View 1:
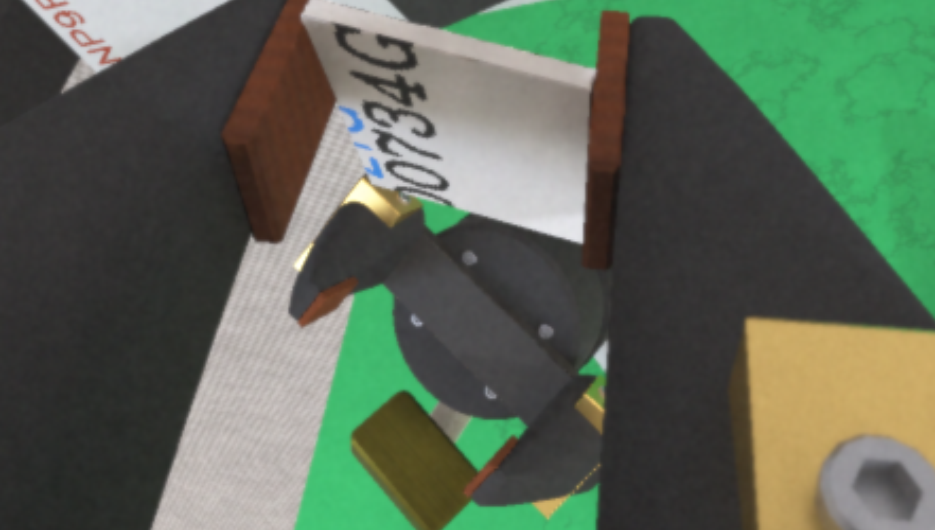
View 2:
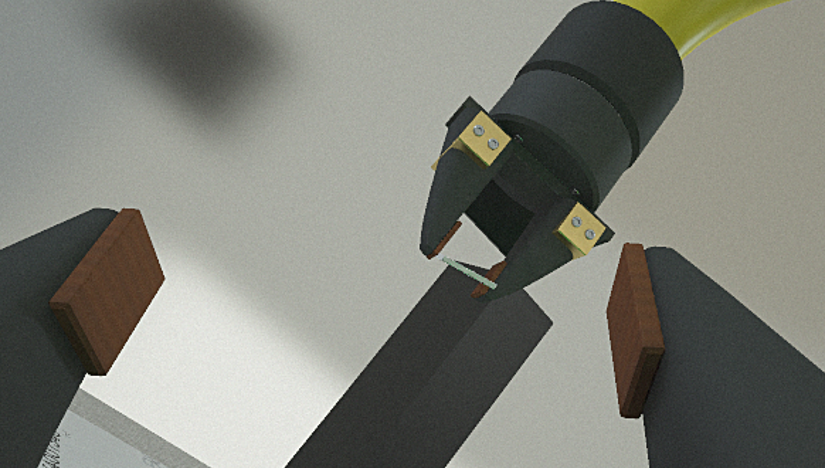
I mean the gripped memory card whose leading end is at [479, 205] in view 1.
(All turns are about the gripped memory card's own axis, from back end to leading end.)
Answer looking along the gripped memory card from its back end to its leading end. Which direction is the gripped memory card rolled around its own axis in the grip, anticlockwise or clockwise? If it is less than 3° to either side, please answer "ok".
clockwise
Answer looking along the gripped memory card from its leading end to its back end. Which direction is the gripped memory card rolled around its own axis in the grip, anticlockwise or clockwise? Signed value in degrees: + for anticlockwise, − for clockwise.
11.9
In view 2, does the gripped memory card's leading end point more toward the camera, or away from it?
toward
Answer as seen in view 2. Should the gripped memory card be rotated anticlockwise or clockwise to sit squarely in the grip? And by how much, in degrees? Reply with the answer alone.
clockwise, 11.9°
